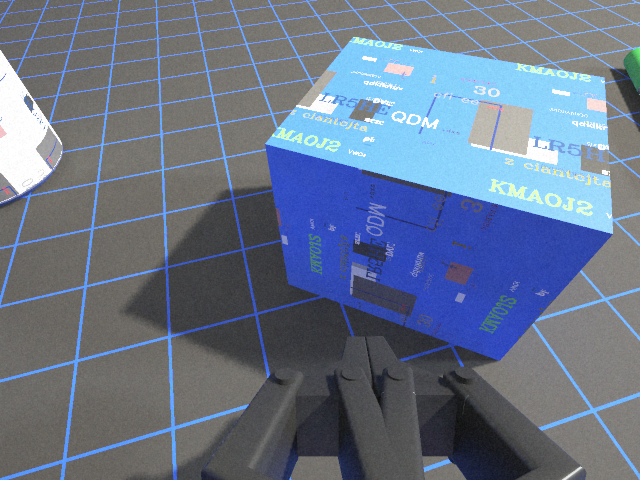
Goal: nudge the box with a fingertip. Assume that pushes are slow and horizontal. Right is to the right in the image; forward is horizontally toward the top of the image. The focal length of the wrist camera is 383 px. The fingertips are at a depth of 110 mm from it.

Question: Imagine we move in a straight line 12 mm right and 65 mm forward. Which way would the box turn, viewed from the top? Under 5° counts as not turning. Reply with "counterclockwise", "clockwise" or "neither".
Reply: clockwise

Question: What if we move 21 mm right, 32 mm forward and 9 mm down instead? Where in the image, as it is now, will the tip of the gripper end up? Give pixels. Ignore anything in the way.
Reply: [414, 283]

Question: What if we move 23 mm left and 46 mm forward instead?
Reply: [291, 237]

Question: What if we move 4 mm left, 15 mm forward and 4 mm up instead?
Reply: [349, 308]

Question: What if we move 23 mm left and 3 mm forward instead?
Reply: [285, 354]

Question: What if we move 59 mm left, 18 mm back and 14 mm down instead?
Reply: [161, 443]

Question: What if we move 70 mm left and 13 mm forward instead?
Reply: [137, 323]
